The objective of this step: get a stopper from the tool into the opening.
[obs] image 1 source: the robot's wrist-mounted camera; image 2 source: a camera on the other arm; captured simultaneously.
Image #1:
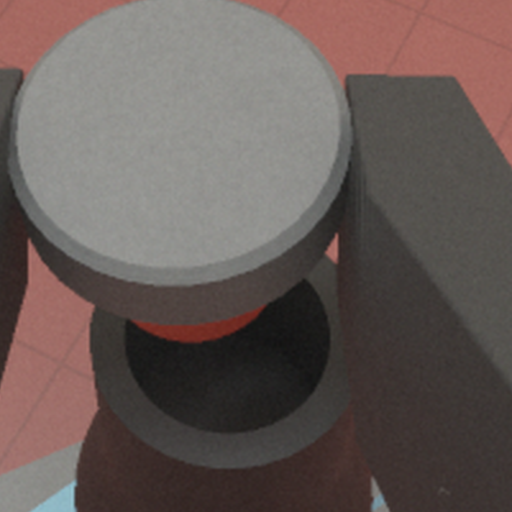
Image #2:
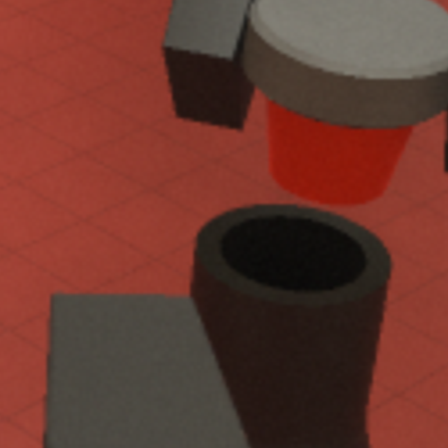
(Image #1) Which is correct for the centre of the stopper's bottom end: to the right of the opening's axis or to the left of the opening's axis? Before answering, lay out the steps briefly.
Leading end at x=192, y=262, opening at x=227, y=335
Gap along the axis ≈ 13.9 mm
Pushed straight in, it lands at x=193, y=325
Its miss has a component of 33.5 px to the left
Scale that way ≈ 9.99 px/mm
Offset = 33.5 / 9.99 = 3.4 mm
Final answer: Left
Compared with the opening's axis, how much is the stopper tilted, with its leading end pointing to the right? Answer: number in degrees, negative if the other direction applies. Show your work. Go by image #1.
Leading end at x=192, y=262
20 mm back along its center line: x=179, y=147
If it were straight, that would be at x=191, y=150
The difference has a component of 11.3 px to the left
At about 12.01 px/mm, that's 11.3 / 12.01 = 0.9 mm
Its tail end leans asin(0.9 / 20) = 3° that way, so its leading end points to the right
Final answer: 3
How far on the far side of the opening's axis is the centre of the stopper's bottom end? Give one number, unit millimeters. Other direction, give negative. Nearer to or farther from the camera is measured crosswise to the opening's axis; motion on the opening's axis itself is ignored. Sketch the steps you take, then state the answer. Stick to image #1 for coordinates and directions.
Image #1: leading end at x=192, y=262, opening at x=227, y=335
Image #2: leading end at x=327, y=174, opening at x=293, y=252
Let g be the gap along the axis, d the offset away from image #1's camera, and s the offset to the right in image #1
s ≈ -3.4 mm
In image #1 it looks 6.6 mm out along the axis: 0.42 g + 0.91 d + 0.02 s = 6.6
In image #2 it looks 11.2 mm out along the axis: 0.86 g - 0.5 d + 0.07 s = 11.2
Solving: g = 13.8 mm, d = 0.9 mm
Final answer: 0.9
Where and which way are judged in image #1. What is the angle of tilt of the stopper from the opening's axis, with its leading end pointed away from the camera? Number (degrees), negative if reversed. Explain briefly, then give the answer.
If it were straight, the stopper would be seen about 27° from end-on
It's seen about 29° from end-on
Its tail end leans 29 - 27 = 2° further from the camera, so its leading end points nearer to the camera
Final answer: -2
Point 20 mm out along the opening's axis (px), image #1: x=229, y=240
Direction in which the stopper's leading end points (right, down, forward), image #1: [0.07, 0.58, 0.81]
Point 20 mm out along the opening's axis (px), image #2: x=310, y=126
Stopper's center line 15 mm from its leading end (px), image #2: x=347, y=77
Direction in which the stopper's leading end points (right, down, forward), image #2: [-0.08, 0.83, 0.55]
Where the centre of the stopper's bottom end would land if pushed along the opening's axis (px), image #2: x=315, y=260
